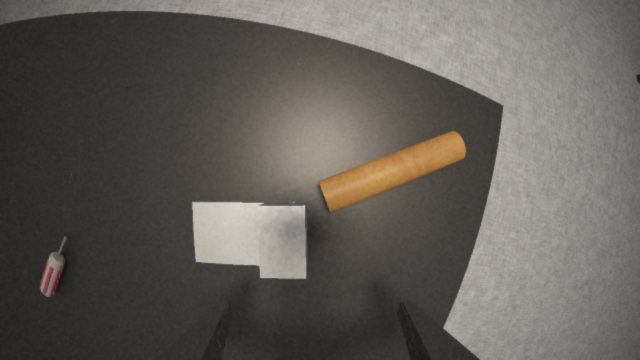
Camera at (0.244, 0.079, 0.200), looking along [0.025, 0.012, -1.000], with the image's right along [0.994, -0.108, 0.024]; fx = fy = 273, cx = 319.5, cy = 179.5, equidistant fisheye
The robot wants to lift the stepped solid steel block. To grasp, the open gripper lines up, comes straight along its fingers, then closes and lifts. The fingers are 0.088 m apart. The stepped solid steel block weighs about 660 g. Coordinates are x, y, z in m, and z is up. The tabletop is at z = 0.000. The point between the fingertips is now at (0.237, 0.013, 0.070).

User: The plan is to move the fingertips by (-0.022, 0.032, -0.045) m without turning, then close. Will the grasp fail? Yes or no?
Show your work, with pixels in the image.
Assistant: Open fingertips: (211, 237) and (342, 239)
Their height above the table: 0.025 m
Way in: clear.
The fingers overlap it by 0.018 m from their tips.
Width at the pads: 0.027 m
Once gripped, the pads press on it head-on.
Weight: about 660 g
Center of mass: (262, 235)
The pads can hold that.
Answer: No
